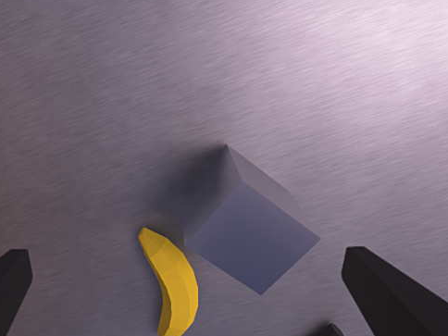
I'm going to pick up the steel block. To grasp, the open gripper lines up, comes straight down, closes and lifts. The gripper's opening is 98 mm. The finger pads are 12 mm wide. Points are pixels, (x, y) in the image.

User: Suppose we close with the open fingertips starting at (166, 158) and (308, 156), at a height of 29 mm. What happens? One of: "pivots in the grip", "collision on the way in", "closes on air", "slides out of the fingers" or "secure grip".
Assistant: slides out of the fingers
